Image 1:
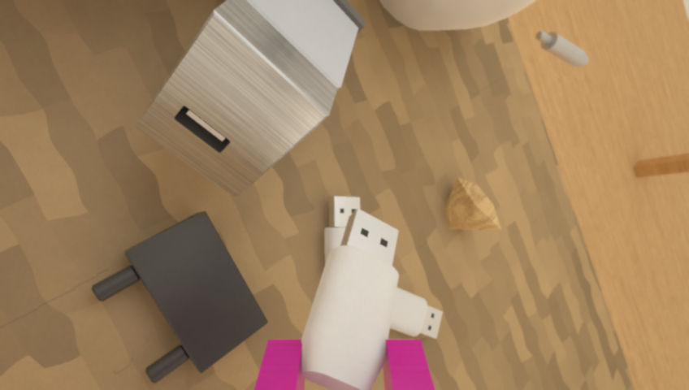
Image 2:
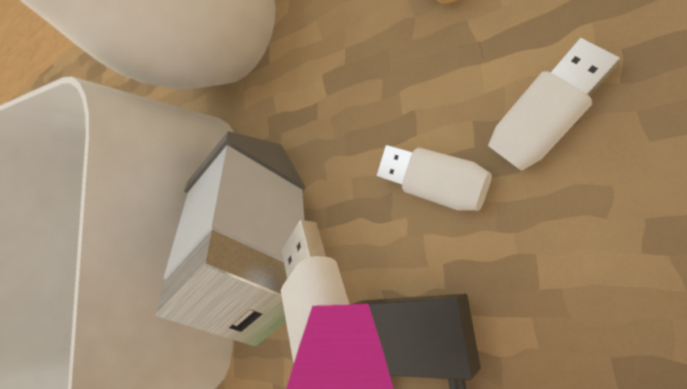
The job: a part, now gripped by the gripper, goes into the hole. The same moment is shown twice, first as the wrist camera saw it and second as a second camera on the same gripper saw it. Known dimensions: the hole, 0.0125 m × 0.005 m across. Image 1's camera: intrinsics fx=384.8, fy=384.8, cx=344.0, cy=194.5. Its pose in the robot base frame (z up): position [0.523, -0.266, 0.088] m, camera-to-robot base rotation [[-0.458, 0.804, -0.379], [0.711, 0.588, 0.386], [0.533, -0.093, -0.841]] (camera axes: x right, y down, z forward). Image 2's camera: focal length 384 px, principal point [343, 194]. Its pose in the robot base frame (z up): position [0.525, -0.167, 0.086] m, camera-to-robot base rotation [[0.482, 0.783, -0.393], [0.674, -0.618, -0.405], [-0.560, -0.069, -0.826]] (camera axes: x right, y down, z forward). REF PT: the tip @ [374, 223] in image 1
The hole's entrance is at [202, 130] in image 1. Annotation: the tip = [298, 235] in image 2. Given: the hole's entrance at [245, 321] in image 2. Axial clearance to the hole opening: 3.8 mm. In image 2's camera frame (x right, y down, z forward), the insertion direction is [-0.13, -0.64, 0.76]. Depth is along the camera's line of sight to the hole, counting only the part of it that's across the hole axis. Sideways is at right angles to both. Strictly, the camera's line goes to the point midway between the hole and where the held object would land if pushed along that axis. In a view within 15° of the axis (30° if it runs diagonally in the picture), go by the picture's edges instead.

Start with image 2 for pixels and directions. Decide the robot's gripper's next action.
Swing the part's rear end 9° left and 6° toward the camera, pivoting on its tip. Roll it 15° clockwise, as seen from its rear end. Move the part 14 mm left and 43 mm away from the camera. Then slide it straight in.

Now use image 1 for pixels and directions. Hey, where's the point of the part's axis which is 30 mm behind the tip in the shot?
[344, 341]

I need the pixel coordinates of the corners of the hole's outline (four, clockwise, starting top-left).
[183, 104], [231, 141], [220, 153], [173, 118]

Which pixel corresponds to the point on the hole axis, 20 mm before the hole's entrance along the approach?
[160, 185]

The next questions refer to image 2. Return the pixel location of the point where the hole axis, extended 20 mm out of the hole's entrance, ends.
[240, 383]

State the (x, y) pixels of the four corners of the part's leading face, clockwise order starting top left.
[300, 219], [316, 221], [296, 251], [281, 249]

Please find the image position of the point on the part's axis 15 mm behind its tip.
[310, 287]

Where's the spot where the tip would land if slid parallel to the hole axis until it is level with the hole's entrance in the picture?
[297, 225]

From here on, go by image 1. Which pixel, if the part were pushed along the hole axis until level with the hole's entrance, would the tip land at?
[375, 212]

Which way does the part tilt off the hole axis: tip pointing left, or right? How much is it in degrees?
right, 4°

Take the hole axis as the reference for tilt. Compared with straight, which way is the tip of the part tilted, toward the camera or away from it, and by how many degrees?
Toward the camera, 10°
